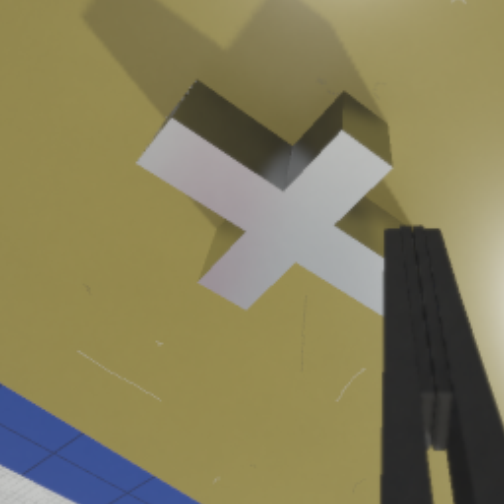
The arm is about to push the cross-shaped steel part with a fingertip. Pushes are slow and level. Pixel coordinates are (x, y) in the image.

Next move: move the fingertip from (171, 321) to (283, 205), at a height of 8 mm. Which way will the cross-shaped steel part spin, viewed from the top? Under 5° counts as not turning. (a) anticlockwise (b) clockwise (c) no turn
c
